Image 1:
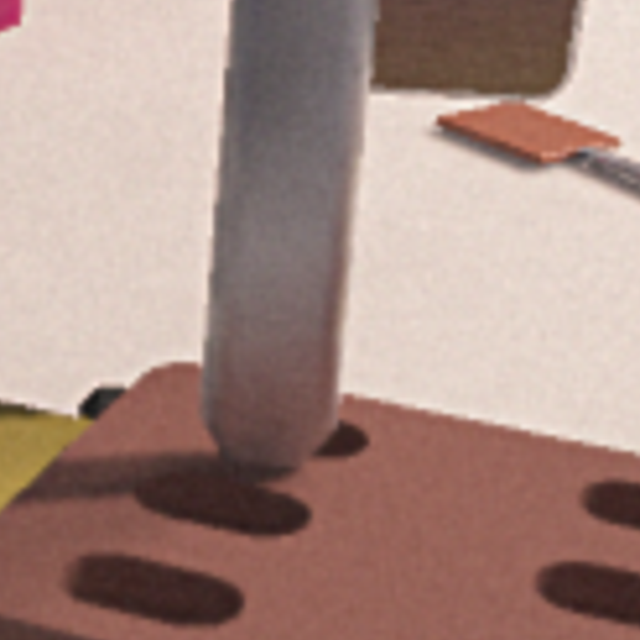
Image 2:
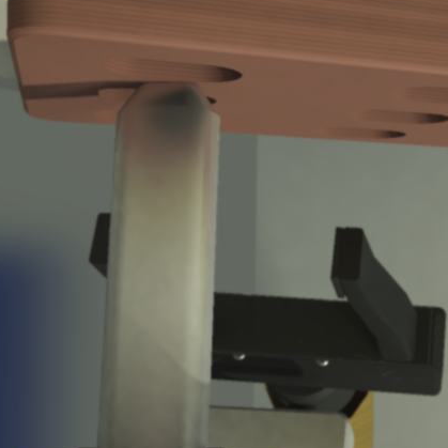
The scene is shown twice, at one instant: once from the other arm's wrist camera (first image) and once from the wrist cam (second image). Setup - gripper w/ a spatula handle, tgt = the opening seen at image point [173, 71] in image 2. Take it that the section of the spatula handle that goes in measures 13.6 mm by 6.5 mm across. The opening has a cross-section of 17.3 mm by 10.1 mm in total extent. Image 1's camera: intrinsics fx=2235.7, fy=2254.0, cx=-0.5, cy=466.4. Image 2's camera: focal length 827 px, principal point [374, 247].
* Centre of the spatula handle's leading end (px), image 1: [264, 459]
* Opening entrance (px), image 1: [285, 430]
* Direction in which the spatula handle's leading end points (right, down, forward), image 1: [-0.05, 0.96, 0.29]
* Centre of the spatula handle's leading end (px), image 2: [169, 88]
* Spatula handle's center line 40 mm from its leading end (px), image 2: [155, 388]
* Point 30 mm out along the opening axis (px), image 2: [169, 310]
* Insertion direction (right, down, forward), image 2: [0.01, -1.00, 0.02]
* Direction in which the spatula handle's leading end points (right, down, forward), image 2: [0.00, -0.98, 0.18]
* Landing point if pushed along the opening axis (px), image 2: [170, 84]
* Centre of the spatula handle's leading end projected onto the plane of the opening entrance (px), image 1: [264, 463]
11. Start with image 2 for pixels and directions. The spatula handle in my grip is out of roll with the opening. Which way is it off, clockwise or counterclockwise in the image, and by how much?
Counterclockwise, by 21°.
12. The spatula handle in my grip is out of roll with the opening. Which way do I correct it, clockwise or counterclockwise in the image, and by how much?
Clockwise, by 21°.
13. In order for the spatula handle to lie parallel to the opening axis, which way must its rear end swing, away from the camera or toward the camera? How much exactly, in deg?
Away, 9°
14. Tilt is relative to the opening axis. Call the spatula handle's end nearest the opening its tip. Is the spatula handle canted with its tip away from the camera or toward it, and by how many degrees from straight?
Tip away from the camera, 9°
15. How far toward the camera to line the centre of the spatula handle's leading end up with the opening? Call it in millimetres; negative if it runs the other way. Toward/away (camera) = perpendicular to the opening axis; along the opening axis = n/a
8.5
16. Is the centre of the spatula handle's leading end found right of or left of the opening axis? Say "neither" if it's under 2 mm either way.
neither
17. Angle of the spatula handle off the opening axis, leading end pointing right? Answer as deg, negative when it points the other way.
2
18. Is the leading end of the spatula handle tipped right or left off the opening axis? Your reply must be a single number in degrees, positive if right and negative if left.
2
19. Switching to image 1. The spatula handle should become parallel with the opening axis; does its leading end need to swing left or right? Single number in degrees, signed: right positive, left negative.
0
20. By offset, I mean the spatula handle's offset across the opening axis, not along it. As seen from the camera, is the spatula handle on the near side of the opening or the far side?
near
